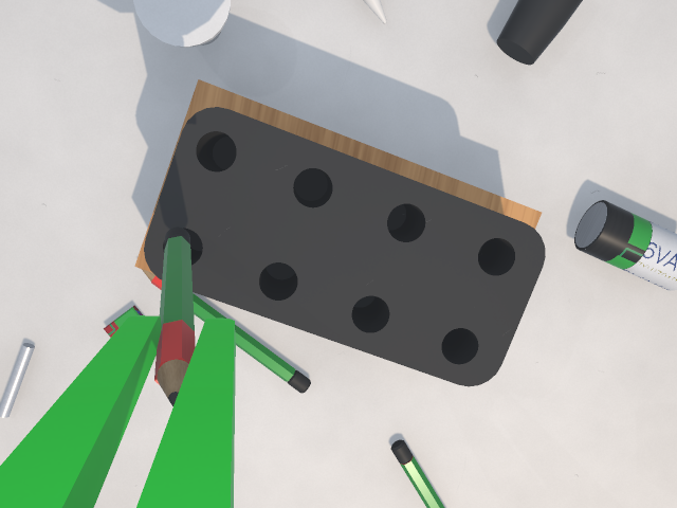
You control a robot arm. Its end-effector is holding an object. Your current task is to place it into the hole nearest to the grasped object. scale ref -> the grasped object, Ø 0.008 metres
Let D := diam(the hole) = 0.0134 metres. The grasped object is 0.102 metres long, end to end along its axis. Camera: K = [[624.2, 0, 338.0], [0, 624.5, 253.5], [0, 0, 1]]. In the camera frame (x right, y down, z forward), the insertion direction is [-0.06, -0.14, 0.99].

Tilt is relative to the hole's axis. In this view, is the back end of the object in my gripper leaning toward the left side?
No

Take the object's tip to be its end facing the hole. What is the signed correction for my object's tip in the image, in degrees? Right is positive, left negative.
10°

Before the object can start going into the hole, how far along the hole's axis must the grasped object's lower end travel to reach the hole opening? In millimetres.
Hard to tell from nearly end-on: probably 4 to 27 mm. A look from the side would help.

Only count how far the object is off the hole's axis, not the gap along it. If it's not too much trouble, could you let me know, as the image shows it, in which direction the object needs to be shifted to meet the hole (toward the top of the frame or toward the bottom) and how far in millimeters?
Toward the bottom of the frame, 4.3 mm

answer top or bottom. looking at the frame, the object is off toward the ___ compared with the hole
top

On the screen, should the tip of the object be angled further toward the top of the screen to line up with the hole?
No

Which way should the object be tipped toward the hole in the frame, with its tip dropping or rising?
dropping
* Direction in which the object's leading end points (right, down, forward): [-0.23, -0.31, 0.92]
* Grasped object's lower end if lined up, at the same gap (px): [177, 251]
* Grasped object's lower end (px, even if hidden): [177, 238]
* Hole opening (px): [182, 247]
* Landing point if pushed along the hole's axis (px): [182, 235]
